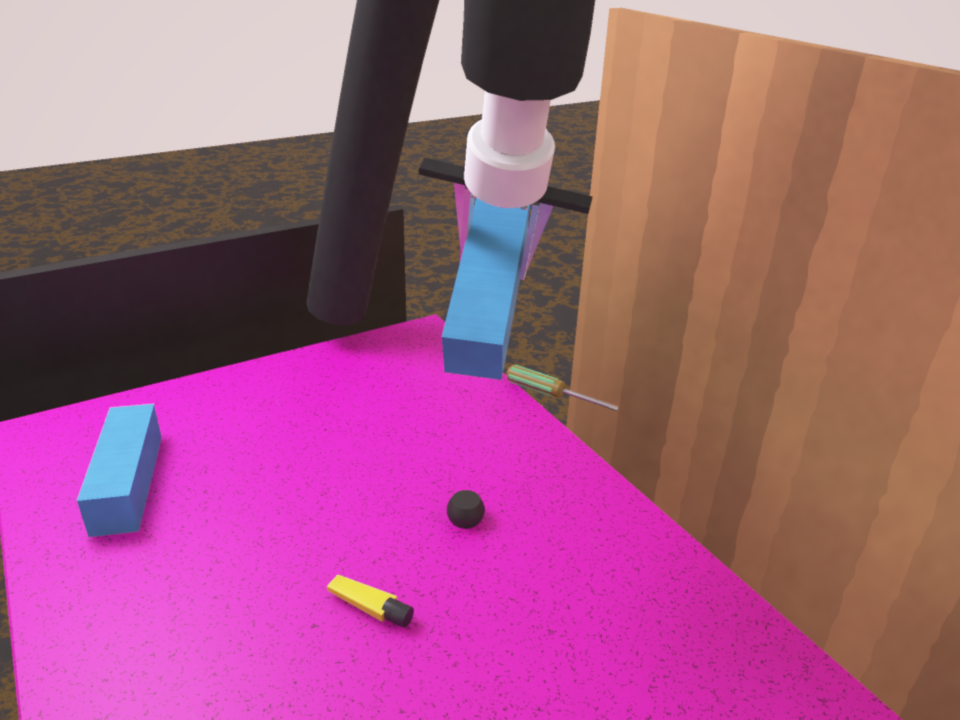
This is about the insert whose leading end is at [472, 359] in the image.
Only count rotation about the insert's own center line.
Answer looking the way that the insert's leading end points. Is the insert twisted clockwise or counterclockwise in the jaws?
clockwise
